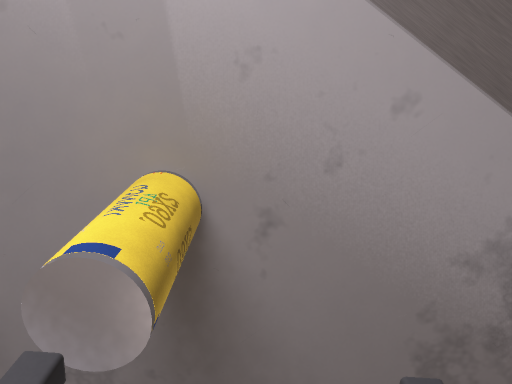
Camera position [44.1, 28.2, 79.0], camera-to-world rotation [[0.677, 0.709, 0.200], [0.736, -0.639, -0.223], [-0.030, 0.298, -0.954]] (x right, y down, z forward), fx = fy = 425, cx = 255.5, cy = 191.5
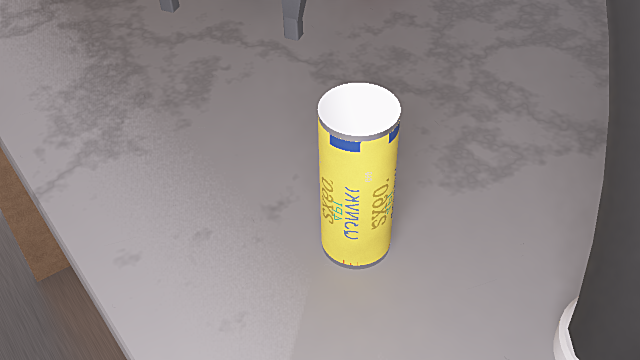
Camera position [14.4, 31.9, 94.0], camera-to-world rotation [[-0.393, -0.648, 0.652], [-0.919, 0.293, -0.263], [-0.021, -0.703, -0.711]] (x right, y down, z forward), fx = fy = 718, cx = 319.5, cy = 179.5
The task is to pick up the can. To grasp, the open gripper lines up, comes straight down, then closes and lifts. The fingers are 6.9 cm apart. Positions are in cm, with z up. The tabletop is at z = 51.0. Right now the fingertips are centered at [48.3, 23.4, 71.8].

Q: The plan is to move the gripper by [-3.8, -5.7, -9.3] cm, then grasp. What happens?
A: It slips out as the fingers close.
